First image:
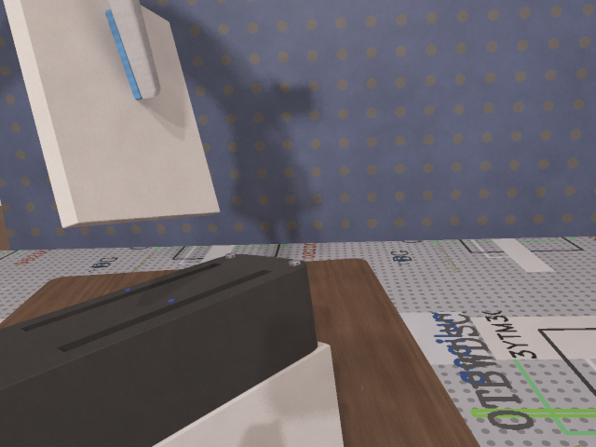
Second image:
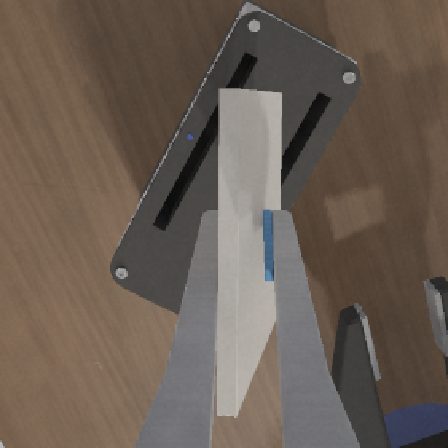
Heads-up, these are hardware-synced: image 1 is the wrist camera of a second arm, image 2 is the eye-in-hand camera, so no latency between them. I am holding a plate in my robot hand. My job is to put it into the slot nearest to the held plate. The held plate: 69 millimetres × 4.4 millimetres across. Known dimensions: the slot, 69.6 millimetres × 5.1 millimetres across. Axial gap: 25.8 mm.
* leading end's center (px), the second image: (273, 203)

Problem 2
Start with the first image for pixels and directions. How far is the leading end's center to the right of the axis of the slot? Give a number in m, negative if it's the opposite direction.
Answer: -0.0017

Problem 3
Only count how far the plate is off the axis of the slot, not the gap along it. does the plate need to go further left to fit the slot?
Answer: no
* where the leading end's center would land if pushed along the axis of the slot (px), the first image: (175, 303)
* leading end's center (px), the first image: (159, 218)
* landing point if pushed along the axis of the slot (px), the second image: (270, 181)
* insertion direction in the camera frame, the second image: [0.00, -0.20, 0.98]
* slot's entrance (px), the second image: (276, 181)
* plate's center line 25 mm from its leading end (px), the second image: (261, 217)
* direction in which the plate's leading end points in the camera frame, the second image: [0.17, -0.05, 0.98]
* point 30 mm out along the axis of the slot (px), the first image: (162, 203)
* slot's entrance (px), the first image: (181, 303)

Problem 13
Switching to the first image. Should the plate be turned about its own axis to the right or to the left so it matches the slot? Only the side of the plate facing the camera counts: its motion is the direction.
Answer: left

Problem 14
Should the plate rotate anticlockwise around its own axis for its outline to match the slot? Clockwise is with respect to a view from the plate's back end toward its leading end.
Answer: no
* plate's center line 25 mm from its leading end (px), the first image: (137, 134)

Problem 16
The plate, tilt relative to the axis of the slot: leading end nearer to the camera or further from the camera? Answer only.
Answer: nearer
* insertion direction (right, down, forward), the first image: [0.14, 0.98, 0.17]

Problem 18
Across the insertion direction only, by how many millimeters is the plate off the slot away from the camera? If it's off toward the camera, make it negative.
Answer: +1.1 mm

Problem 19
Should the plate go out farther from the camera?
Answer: No

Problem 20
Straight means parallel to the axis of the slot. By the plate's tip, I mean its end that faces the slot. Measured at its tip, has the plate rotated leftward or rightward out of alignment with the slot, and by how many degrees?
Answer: Rightward, 4.2°

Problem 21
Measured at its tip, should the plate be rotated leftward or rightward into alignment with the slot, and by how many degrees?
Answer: Leftward, 4.2°

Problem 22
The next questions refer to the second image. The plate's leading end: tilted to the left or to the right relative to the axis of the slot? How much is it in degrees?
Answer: 8.8° right

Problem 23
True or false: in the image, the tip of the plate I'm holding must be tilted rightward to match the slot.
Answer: False
